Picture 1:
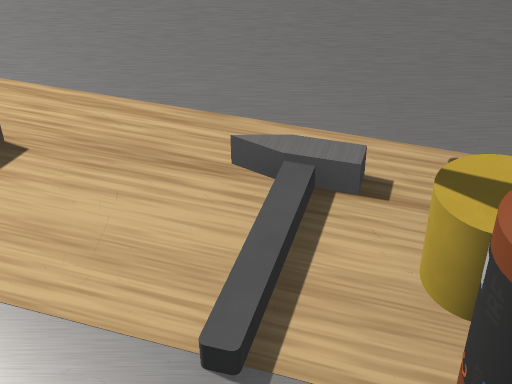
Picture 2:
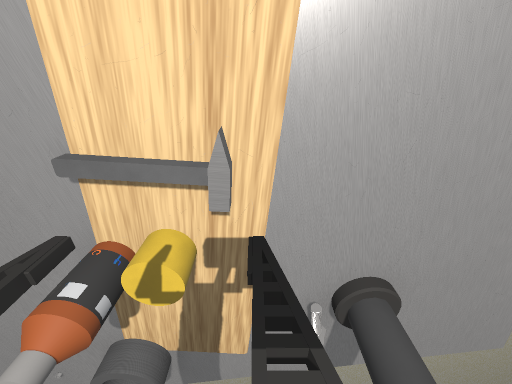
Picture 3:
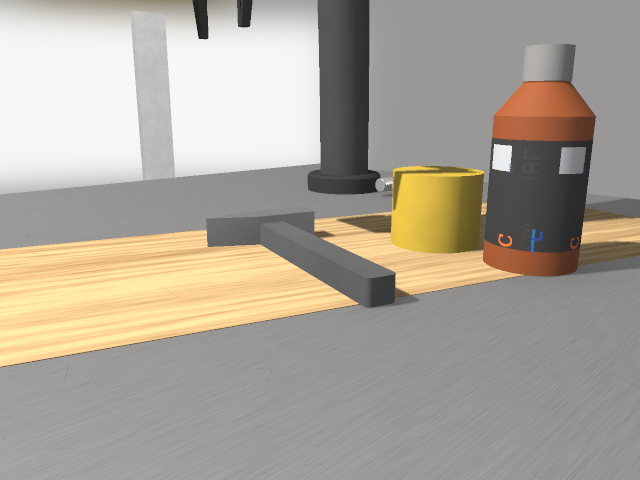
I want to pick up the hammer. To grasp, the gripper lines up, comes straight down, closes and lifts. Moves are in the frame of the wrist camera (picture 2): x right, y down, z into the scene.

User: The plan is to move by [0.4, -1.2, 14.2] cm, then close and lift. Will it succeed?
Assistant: Yes

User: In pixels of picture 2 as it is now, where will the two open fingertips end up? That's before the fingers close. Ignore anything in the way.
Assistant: [191, 198] and [257, 198]
